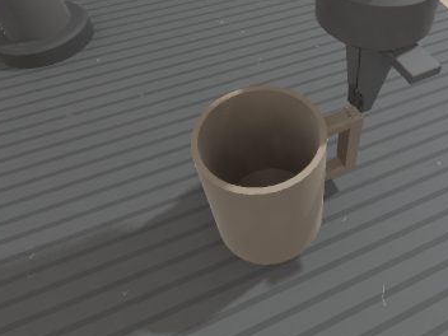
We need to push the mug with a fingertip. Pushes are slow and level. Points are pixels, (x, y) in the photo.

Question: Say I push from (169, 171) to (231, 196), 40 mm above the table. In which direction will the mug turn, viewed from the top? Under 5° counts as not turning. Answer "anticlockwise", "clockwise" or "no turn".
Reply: anticlockwise
